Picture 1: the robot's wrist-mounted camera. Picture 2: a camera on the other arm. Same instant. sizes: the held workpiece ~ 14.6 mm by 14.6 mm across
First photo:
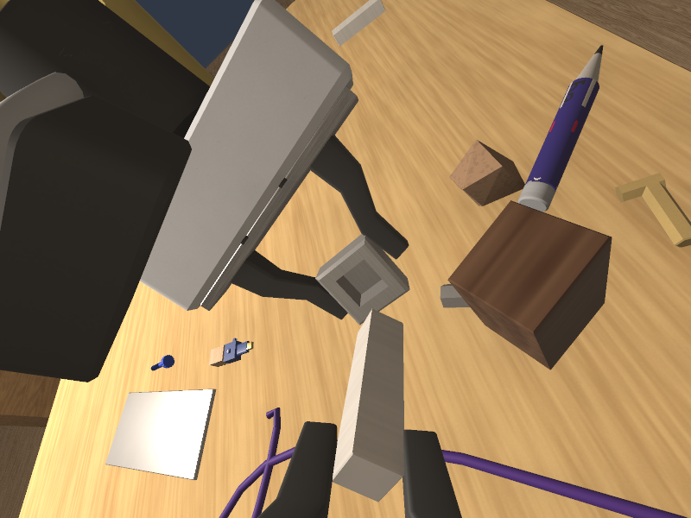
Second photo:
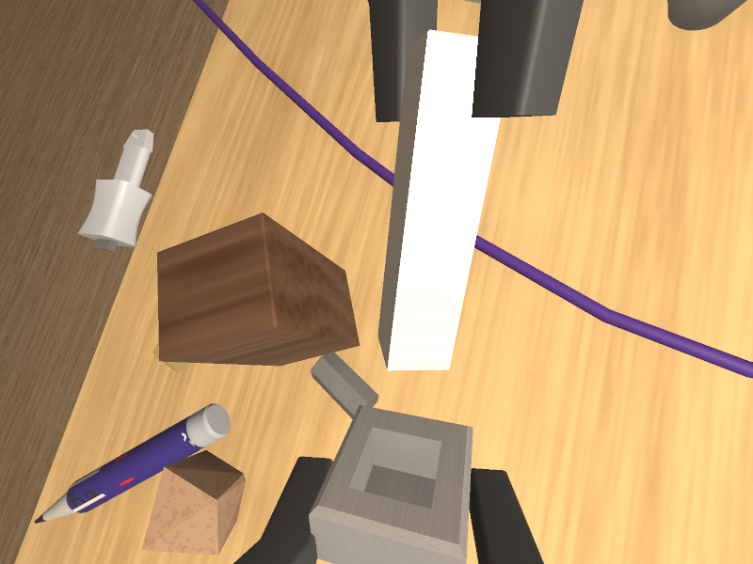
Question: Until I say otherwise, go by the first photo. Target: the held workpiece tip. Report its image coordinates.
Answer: [379, 327]

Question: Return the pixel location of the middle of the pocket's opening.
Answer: [361, 283]

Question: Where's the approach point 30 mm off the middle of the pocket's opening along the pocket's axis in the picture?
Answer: [358, 315]

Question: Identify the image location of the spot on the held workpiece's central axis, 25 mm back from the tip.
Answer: [376, 369]

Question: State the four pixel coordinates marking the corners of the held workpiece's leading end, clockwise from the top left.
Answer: [372, 308], [403, 322], [387, 345], [357, 332]

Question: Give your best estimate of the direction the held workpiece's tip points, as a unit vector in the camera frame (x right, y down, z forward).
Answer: [0.16, -0.43, 0.89]

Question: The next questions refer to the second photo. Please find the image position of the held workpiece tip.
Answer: [411, 352]

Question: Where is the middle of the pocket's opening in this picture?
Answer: [398, 463]

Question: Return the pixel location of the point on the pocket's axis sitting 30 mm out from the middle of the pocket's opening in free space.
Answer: [399, 356]

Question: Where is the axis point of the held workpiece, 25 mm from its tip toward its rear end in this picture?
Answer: [425, 257]

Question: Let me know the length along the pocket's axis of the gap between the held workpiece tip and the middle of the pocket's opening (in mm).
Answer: 22.0

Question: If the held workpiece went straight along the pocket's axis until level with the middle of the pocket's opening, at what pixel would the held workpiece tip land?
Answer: [409, 421]

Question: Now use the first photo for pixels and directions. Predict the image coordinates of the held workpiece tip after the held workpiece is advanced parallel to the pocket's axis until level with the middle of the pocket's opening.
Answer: [379, 303]

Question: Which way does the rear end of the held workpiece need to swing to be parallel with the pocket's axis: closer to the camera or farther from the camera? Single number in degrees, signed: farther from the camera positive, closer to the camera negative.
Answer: -4.9

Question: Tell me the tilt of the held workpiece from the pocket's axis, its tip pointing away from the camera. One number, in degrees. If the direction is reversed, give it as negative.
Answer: -4.9

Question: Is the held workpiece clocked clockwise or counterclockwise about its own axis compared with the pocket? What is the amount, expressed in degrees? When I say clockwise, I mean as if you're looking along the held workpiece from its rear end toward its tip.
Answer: 24.0 degrees counterclockwise

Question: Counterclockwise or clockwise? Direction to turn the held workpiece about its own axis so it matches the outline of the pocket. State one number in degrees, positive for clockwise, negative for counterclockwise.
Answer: 24.0

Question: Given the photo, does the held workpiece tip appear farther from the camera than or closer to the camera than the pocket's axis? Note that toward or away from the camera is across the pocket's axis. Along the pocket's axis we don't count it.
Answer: Farther

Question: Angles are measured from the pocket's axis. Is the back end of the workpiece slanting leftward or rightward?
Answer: It slants leftward.

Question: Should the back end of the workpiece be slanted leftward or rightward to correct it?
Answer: It should be slanted rightward.

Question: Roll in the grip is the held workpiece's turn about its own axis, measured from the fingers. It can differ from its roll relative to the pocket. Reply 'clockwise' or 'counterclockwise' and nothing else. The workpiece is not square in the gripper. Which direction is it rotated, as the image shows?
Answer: clockwise
